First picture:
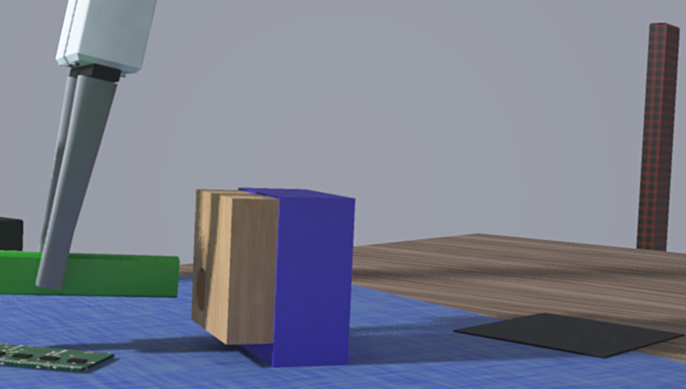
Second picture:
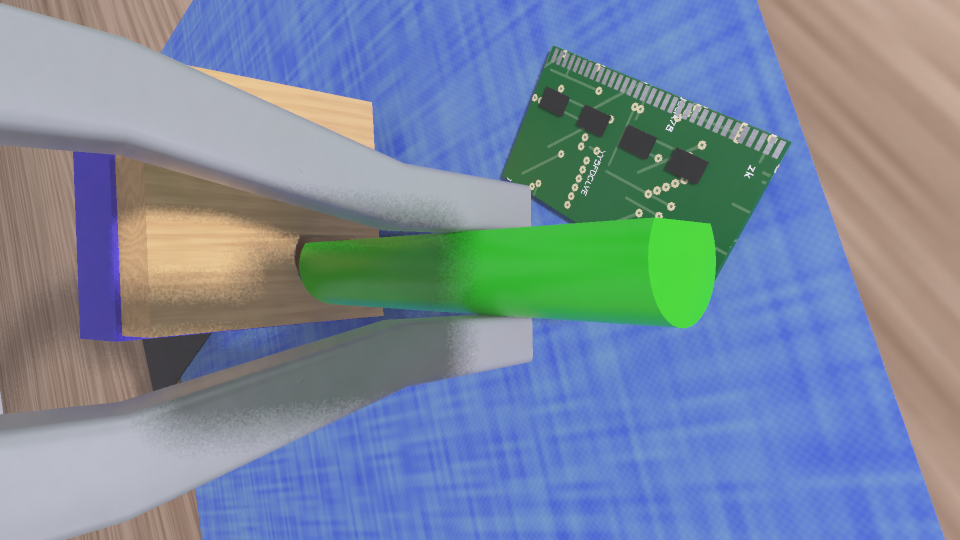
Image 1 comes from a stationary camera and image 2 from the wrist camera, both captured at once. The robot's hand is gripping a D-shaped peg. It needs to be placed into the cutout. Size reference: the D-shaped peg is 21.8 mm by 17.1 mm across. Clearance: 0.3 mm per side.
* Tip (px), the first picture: (176, 277)
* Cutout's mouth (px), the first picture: (201, 289)
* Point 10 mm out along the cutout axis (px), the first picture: (182, 289)
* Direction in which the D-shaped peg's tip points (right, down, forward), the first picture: [0.95, 0.05, 0.32]
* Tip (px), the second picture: (334, 265)
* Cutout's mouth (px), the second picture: (329, 258)
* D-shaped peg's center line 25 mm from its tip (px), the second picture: (386, 264)
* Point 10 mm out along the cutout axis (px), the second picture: (348, 256)
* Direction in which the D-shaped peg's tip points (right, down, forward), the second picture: [-0.69, 0.01, 0.72]
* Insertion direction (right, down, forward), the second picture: [-0.71, 0.06, 0.71]
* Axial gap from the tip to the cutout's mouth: 12.6 mm
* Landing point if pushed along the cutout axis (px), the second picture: (311, 268)
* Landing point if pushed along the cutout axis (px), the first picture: (200, 276)
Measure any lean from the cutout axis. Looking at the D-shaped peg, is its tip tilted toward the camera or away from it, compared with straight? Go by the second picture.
away
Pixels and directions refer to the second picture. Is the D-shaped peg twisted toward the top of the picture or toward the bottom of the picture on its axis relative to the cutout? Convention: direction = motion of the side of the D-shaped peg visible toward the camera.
Up
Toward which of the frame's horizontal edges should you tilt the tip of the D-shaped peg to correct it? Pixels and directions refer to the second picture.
Toward the bottom edge
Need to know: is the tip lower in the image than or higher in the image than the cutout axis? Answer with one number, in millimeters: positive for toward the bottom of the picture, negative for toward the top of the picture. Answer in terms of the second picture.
2.3
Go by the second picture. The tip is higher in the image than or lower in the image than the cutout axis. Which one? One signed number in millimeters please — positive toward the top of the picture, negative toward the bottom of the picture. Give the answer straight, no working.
-2.3
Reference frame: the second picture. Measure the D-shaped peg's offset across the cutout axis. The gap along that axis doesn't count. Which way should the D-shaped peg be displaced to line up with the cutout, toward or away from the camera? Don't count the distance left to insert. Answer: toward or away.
away
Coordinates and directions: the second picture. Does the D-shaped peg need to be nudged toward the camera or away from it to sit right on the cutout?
Away from it
